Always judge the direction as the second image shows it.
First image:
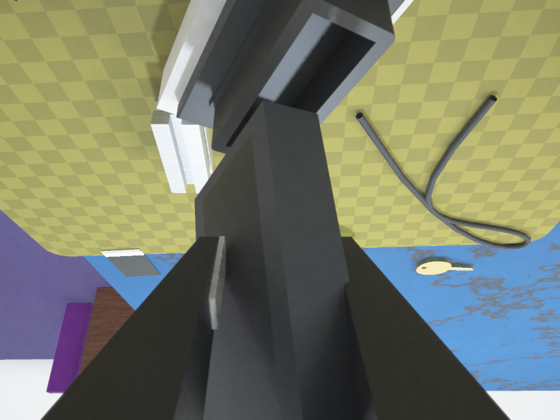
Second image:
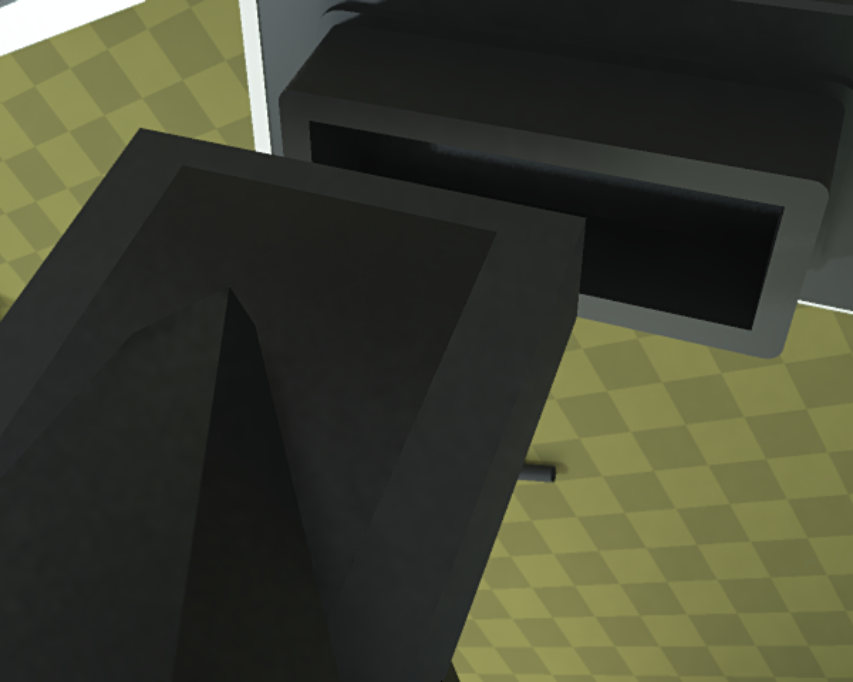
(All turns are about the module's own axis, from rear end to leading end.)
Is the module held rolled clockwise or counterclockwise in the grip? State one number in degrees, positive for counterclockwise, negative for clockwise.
-27.2
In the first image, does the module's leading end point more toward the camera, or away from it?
away
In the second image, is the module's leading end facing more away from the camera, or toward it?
away
